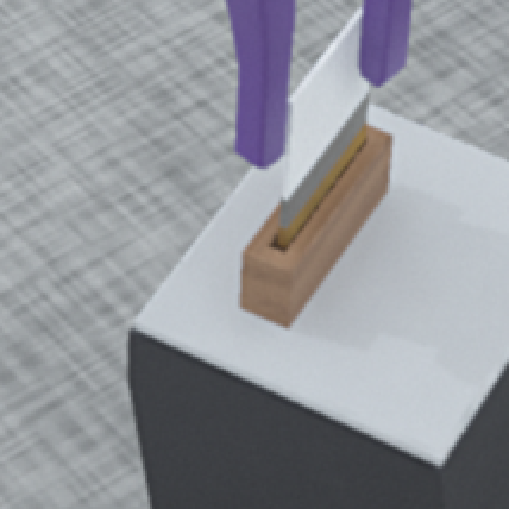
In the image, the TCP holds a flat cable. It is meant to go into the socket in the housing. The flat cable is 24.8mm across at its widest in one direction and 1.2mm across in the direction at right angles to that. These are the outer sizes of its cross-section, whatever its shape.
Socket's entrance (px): (319, 190)
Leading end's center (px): (322, 190)
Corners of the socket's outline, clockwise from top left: (353, 131), (368, 137), (284, 251), (268, 244)
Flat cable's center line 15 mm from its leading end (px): (327, 119)
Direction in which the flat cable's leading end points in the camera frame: [-0.05, 0.70, 0.71]
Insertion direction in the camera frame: [-0.05, 0.70, 0.71]
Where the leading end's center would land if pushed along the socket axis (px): (322, 191)
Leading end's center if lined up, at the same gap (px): (319, 189)

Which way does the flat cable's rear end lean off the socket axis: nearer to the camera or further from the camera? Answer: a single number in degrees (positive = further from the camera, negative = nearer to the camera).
0

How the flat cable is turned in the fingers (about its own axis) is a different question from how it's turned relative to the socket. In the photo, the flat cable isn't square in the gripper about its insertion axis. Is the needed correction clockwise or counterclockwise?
Clockwise

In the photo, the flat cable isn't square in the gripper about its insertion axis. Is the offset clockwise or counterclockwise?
Counterclockwise
